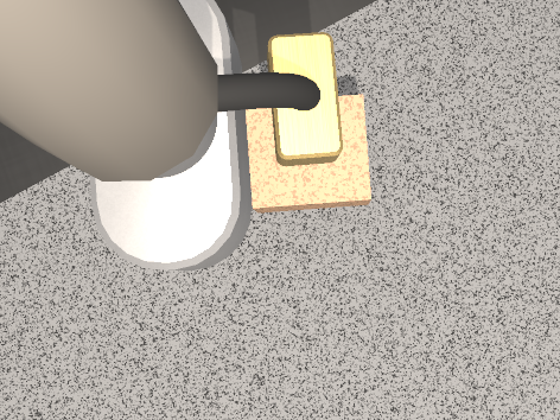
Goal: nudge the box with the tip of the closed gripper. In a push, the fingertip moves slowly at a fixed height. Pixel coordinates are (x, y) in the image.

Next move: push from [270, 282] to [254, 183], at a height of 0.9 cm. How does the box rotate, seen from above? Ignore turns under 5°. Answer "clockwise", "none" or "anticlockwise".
clockwise
